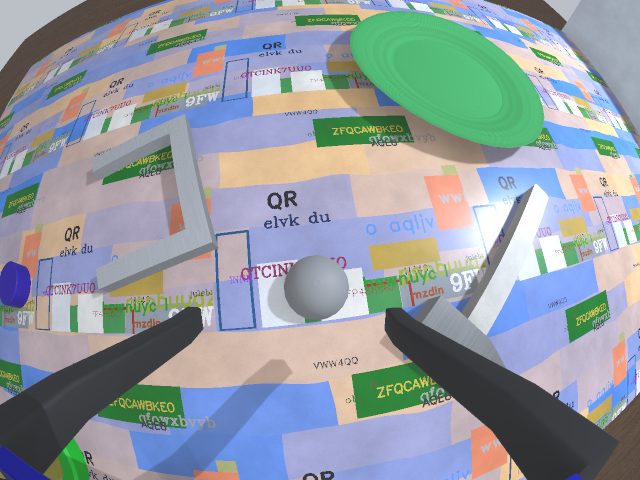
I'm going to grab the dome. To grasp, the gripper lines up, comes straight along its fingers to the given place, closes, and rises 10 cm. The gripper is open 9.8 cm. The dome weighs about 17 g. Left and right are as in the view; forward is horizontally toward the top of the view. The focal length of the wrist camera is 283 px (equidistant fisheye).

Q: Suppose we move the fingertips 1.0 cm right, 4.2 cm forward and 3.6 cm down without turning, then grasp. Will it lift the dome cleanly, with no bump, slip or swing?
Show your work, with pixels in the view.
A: Open fingertips: (239, 260) and (383, 259)
Their height above the table: 2.2 cm
Way in: clear.
The fingers overlap it by 0.4 cm from their tips.
They meet a corner or a slope.
That's too steep for friction to hold.
Answer: No

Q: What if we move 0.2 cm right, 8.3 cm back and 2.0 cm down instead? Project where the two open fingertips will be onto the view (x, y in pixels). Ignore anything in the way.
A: (218, 448) and (378, 450)

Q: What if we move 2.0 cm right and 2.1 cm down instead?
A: (246, 322) and (408, 319)
